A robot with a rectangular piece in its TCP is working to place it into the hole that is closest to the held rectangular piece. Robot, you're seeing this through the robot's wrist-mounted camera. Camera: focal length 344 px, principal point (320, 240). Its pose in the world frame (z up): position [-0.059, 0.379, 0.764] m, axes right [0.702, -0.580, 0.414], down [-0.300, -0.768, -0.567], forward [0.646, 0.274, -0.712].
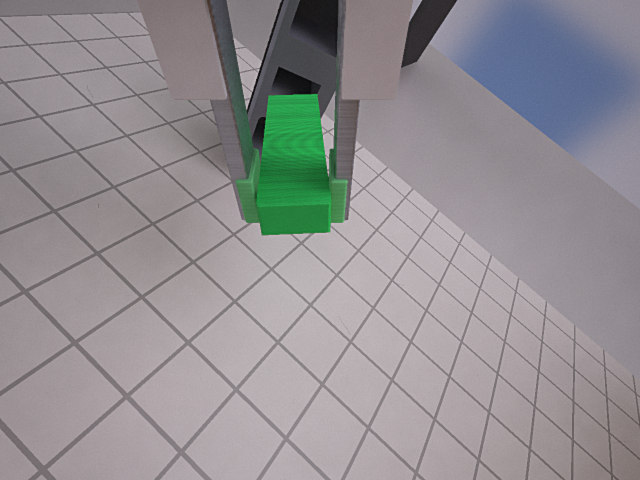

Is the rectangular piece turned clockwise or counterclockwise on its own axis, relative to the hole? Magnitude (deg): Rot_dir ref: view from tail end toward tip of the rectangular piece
Counterclockwise, 24°

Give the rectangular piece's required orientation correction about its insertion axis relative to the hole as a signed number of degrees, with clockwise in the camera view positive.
24°

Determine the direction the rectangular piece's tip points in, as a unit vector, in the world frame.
[0.63, 0.77, -0.13]

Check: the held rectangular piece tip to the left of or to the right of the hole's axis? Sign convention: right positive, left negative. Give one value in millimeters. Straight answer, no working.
0

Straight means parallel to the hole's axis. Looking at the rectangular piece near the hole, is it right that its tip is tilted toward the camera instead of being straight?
No

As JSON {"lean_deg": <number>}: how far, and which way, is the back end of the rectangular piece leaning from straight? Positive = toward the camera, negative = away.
{"lean_deg": 7}

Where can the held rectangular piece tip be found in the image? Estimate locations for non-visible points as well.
(293, 108)

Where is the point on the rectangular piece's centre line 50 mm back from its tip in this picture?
(294, 146)

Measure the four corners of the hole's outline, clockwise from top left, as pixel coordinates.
(278, 66), (321, 85), (310, 108), (269, 91)

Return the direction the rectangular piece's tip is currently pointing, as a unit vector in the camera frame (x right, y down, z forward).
[-0.06, -0.70, 0.71]

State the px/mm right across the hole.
1.4

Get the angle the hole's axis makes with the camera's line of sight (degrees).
28°

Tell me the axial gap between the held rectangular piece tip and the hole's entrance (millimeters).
26 mm

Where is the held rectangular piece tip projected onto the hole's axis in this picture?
(293, 108)

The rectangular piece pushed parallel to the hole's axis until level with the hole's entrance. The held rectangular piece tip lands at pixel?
(295, 88)

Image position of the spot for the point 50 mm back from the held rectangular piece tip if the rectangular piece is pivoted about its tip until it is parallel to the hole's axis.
(289, 155)

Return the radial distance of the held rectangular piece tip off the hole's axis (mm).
0 mm
